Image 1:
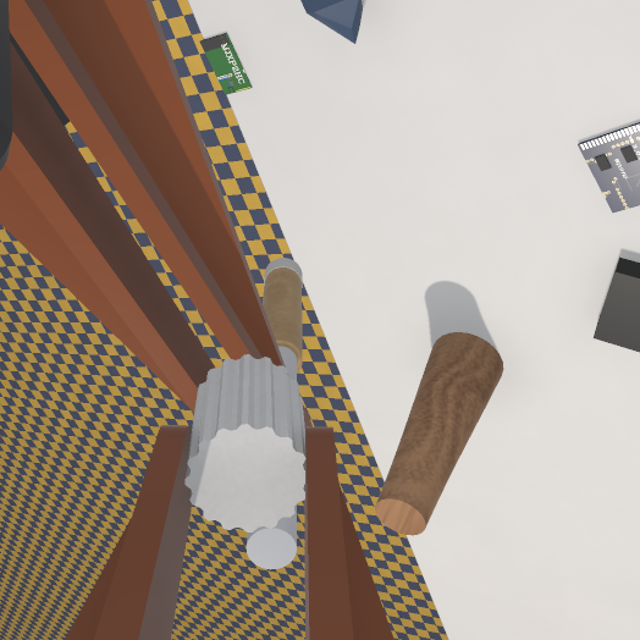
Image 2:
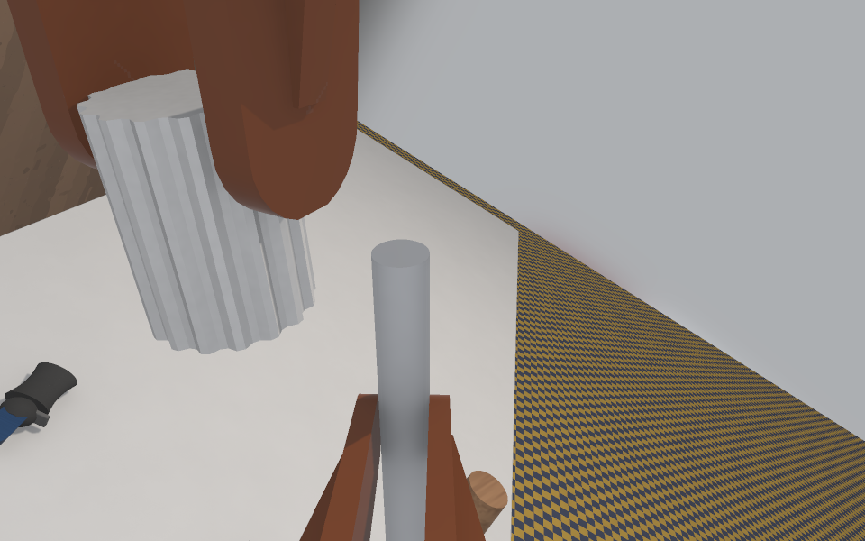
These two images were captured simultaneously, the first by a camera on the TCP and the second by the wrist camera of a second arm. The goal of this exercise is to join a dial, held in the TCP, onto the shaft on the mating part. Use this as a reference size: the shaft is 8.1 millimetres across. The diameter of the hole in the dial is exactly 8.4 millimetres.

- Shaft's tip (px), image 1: [271, 548]
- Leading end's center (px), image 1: [249, 402]
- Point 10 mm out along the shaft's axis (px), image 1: [269, 592]
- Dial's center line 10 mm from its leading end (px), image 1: [248, 440]
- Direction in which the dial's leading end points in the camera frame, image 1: [-0.04, -0.33, 0.94]
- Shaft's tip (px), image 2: [400, 252]
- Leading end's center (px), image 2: [235, 303]
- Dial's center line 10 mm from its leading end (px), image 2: [209, 200]
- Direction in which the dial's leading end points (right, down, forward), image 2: [0.05, 0.86, 0.51]
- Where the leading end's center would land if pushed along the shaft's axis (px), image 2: [253, 403]
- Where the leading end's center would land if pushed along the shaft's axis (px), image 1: [253, 364]
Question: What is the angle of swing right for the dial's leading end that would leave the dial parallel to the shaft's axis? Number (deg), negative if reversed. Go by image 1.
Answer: 2
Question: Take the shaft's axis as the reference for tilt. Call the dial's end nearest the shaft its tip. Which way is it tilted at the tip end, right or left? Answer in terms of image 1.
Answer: left
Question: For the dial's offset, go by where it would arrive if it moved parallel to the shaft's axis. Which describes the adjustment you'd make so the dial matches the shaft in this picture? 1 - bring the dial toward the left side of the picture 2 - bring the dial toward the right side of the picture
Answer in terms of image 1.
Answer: 2
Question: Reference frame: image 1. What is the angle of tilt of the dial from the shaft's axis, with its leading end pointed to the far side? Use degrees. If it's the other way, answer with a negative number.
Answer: 2
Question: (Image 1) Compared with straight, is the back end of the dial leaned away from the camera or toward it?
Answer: Toward the camera
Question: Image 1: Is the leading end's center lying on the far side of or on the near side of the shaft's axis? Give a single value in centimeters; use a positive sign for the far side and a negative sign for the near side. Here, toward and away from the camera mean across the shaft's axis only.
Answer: -3.27
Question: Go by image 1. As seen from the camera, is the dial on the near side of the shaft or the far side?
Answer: near
